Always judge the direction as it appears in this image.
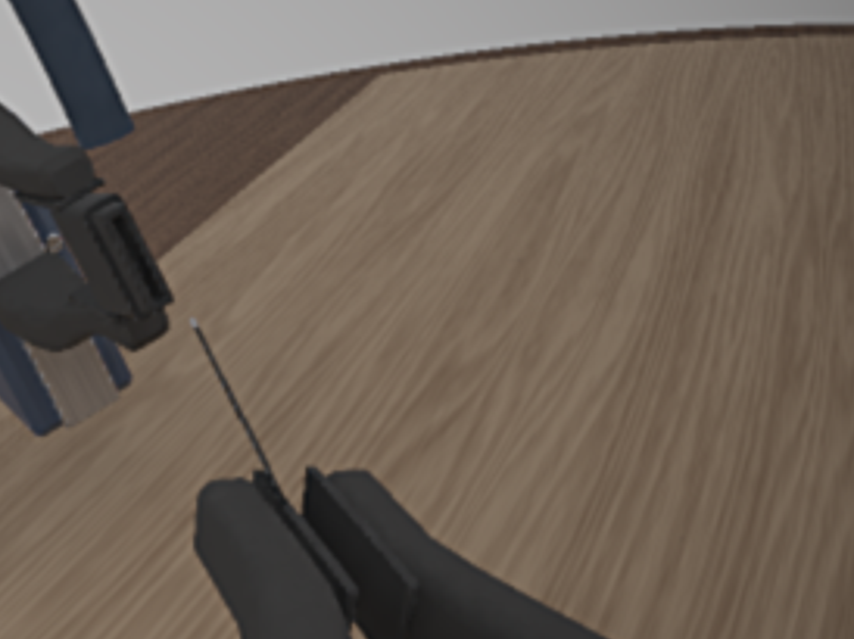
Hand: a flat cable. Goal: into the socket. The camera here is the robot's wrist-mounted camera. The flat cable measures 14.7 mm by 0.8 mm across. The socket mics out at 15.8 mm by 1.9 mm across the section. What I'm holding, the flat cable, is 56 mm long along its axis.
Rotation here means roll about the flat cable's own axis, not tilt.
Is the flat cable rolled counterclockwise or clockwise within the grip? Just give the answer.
counterclockwise
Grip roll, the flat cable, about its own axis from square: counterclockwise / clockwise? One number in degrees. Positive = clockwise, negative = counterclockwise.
-28
